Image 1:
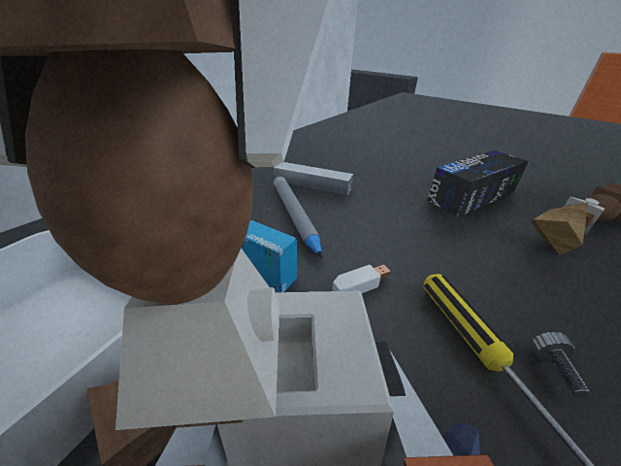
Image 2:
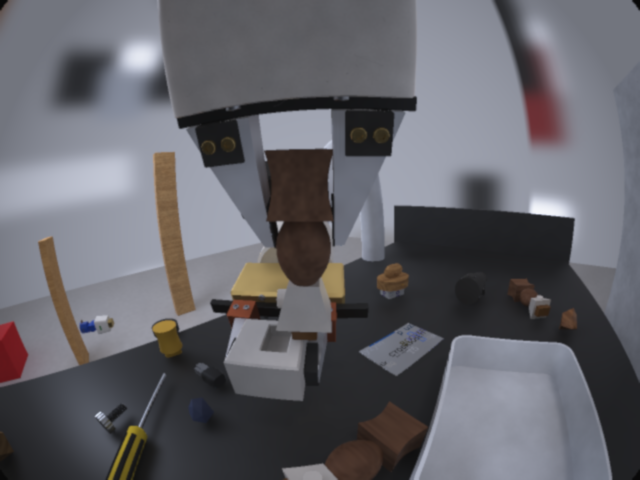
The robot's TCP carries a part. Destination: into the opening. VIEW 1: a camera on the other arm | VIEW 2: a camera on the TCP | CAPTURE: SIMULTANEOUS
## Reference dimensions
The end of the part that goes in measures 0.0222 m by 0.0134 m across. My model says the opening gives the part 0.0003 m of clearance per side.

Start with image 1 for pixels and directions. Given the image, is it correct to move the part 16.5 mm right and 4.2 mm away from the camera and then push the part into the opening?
Yes. It's already straight, so go ahead.
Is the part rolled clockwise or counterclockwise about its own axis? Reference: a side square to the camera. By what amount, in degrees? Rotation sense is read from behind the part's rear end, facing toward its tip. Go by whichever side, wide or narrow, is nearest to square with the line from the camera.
25.1 deg clockwise
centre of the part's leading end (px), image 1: (221, 377)
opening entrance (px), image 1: (286, 348)
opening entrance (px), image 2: (277, 337)
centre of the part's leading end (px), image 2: (305, 328)
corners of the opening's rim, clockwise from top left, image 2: (269, 324), (293, 325), (286, 351), (260, 349)
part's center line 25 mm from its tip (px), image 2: (304, 290)
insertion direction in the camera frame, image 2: [0.03, 0.95, 0.30]
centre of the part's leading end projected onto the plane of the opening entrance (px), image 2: (306, 329)
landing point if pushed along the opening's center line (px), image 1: (221, 378)
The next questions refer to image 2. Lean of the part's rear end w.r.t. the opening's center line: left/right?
right
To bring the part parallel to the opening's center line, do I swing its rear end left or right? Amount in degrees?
1.9 deg left
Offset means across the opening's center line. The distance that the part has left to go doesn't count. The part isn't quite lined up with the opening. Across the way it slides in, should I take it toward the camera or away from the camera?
toward
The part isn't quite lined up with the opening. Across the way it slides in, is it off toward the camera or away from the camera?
away
